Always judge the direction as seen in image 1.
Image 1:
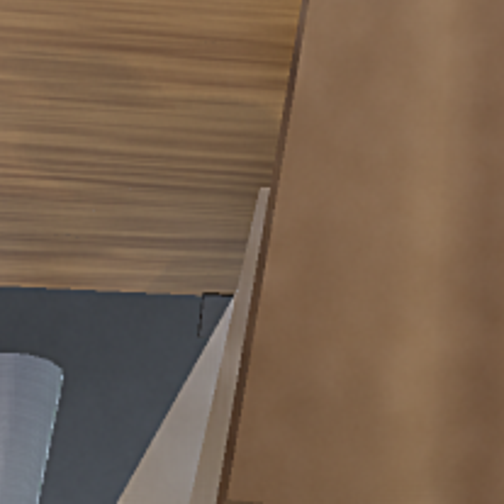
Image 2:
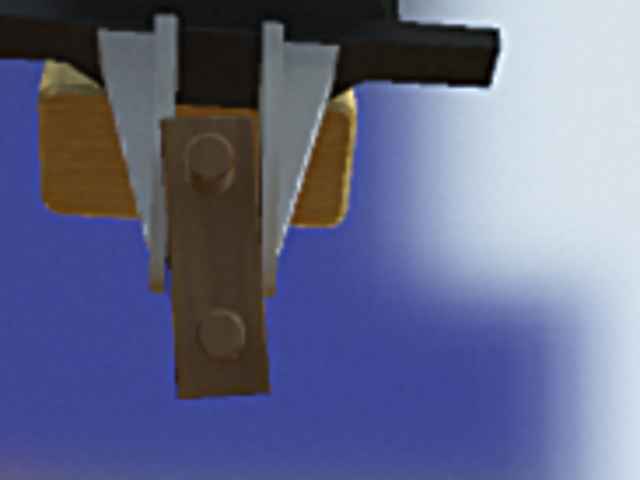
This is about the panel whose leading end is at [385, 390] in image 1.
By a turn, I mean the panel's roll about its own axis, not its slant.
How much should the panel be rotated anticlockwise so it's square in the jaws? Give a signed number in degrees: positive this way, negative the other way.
5
